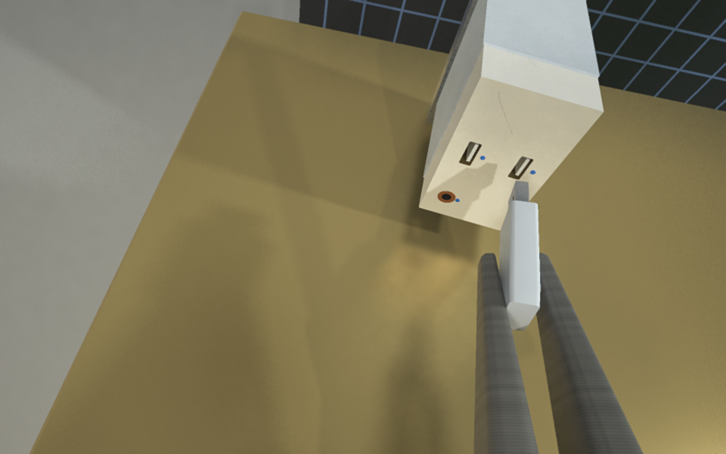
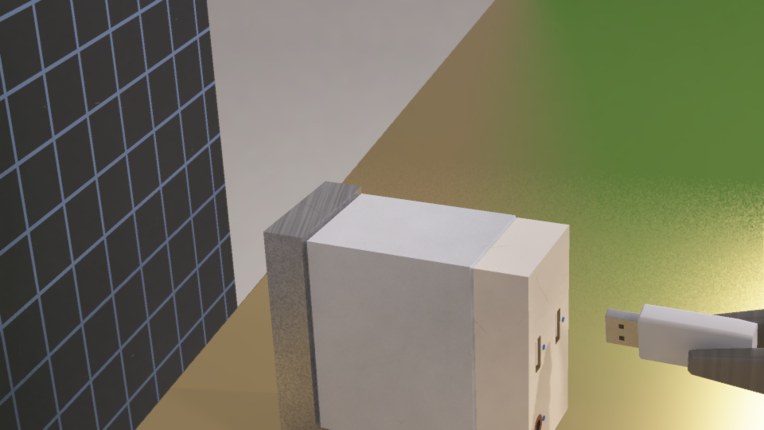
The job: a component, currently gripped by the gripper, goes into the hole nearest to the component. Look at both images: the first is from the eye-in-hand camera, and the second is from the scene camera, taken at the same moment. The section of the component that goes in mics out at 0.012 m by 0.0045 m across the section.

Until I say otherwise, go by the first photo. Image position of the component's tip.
(518,192)
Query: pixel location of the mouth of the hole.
(520,168)
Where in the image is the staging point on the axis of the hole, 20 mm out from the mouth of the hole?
(520,206)
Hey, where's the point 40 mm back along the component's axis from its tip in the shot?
(517,288)
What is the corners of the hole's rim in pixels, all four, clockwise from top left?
(521,155), (534,159), (518,180), (507,176)
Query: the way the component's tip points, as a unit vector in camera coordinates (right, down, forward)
[0.22, -0.79, 0.57]
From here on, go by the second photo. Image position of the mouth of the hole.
(557,326)
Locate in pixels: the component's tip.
(607,325)
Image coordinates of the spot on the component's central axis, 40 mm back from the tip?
(724,345)
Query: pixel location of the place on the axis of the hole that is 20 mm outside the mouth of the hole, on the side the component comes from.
(613,335)
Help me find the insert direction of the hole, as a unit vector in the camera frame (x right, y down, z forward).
[-0.91, -0.13, 0.40]
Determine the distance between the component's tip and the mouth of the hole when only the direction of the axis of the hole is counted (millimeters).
19 mm
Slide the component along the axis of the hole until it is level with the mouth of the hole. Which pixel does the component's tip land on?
(554,316)
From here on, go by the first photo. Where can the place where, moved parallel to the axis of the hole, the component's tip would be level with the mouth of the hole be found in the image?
(518,156)
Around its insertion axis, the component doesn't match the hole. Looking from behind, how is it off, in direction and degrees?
Counter-clockwise by 13°
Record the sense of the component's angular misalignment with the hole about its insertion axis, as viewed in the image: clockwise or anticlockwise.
anticlockwise
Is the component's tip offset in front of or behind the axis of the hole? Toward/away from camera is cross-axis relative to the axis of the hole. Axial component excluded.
In front
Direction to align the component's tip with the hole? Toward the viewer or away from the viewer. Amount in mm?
Away, 7 mm
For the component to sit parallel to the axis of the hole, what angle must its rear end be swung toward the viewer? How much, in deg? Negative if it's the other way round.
0
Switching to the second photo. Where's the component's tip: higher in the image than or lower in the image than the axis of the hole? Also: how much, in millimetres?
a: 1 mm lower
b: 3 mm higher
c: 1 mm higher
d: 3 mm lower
b
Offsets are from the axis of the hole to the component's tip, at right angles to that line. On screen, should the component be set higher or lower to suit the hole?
lower
